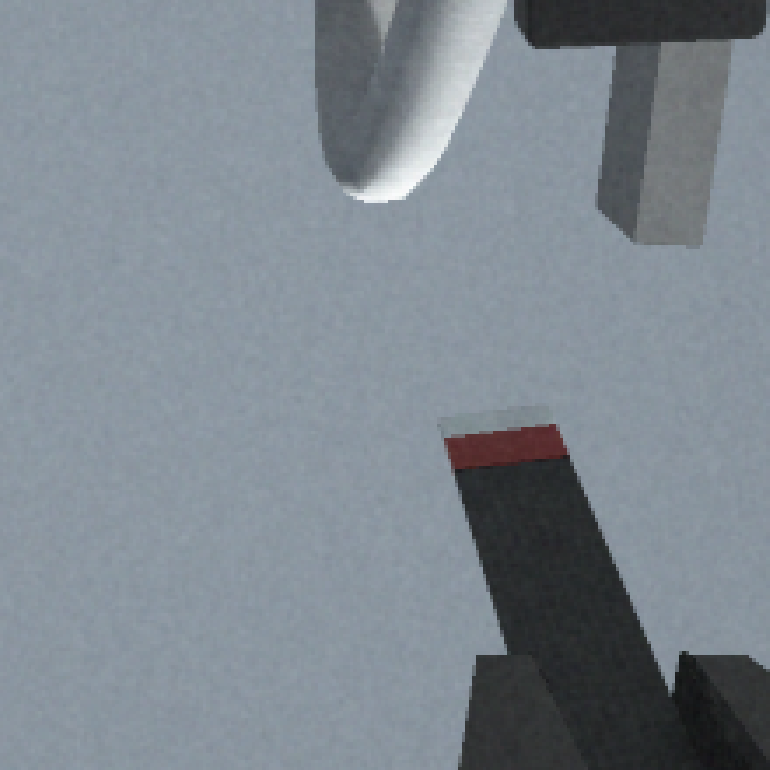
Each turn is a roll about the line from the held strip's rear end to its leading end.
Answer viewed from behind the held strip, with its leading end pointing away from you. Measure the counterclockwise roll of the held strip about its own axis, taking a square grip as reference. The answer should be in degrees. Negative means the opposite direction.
9
